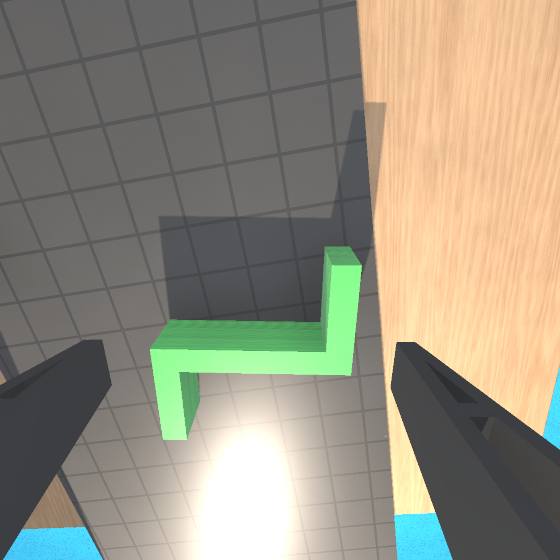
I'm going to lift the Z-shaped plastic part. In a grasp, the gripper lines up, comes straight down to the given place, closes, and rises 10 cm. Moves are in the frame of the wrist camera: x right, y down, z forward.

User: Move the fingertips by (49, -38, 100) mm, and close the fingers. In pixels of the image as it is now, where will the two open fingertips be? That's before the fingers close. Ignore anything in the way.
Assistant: (283, 251) and (421, 252)

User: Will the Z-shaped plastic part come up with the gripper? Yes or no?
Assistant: Yes

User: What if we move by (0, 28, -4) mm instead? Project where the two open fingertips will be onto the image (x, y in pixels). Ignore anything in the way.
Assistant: (99, 475) and (398, 479)

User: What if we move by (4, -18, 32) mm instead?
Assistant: (162, 293) and (376, 294)
